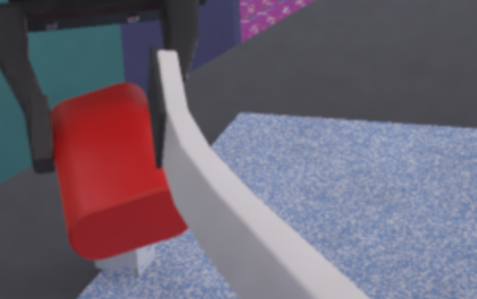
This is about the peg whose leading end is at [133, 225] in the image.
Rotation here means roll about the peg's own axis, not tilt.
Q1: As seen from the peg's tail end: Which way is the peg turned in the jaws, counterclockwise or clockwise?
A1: Clockwise

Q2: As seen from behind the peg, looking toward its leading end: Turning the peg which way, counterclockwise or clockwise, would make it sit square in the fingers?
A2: Counterclockwise

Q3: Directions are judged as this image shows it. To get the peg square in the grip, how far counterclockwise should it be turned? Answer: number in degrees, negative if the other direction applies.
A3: -12

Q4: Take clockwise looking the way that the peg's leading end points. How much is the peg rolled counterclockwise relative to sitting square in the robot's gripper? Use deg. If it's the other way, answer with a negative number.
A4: -12
